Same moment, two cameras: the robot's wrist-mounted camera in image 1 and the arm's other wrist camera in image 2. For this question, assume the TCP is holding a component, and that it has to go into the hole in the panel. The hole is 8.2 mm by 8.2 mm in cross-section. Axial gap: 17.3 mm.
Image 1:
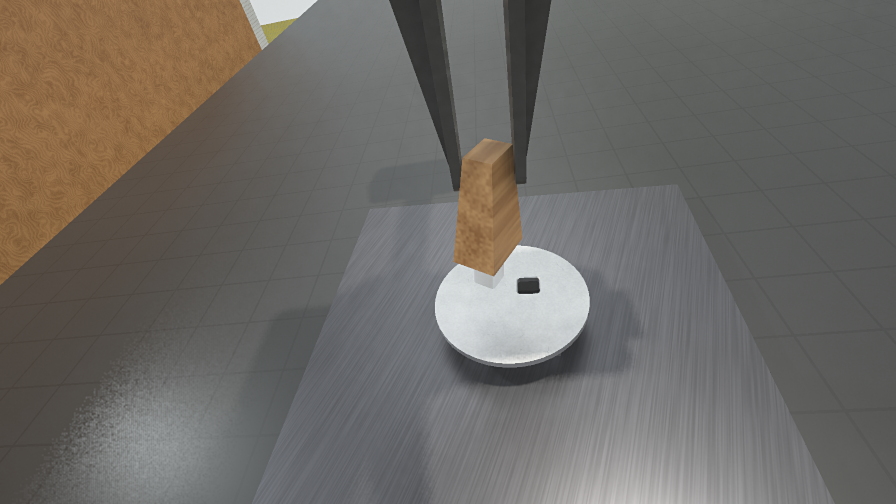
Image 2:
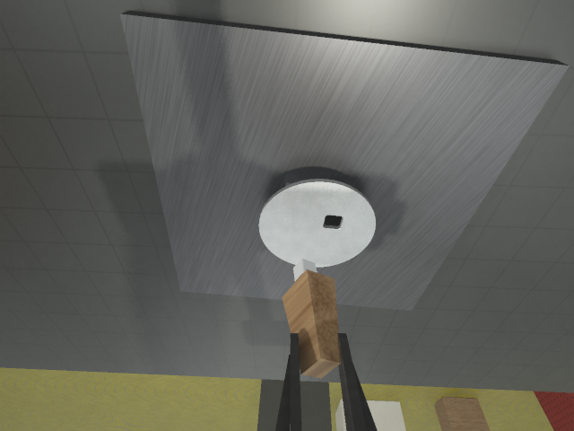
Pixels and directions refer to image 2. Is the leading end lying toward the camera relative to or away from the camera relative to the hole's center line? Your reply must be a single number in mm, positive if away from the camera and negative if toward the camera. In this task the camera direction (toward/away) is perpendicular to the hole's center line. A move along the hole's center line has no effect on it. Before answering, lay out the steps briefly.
Image 2: leading end at (304, 265), hole at (333, 222)
Image 1: leading end at (488, 278), hole at (528, 285)
Let g be the gap along the axis, d the offset away from image 2's camera, and s the offset to the right in image 2
s ≈ -14.4 mm
In image 2 it looks 17.9 mm out along the axis: 0.67 g + 0.74 d + 0.05 s = 17.9
In image 1 it looks 2.9 mm out along the axis: 0.67 g - 0.73 d + 0.13 s = 2.9
Solving: g = 17.4 mm, d = 9.4 mm
=> 9.4
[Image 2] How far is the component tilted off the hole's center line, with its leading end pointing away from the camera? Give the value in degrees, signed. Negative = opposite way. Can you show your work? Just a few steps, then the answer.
Leading end at (304, 265)
30 mm back along its center line: (313, 325)
If it were straight, that would be at (304, 327)
The difference has a component of 0.8 px toward the camera
At about 1.4 px/mm, that's 0.8 / 1.4 = 0.6 mm
Its tail end leans asin(0.6 / 30) = 1° that way, so its leading end points away from the camera
=> 1
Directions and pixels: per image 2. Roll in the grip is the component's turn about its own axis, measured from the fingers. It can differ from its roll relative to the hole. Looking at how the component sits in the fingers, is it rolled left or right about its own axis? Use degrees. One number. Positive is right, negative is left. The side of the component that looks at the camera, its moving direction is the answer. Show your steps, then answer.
Across its leading end, its midline runs from (296, 263) to (311, 268)
Square in the fingers, that would run from (295, 266) to (313, 265)
So it's rolled about 30° right
=> 30
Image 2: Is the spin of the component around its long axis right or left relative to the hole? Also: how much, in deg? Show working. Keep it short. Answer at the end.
Across its leading end, its midline runs from (296, 263) to (311, 268)
Matched to the hole, that would run from (295, 265) to (312, 265)
So it's rolled about 25° right
=> right, 25°
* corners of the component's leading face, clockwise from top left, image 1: (483, 267), (505, 275), (494, 290), (472, 282)
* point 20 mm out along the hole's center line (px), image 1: (525, 245)
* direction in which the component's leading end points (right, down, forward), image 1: [0.07, 0.76, 0.65]
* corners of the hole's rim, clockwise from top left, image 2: (325, 215), (343, 216), (339, 229), (322, 228)
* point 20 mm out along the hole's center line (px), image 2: (336, 254)
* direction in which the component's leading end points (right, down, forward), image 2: [-0.08, -0.63, 0.78]
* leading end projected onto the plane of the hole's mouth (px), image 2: (303, 238)
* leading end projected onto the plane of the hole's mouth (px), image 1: (494, 311)
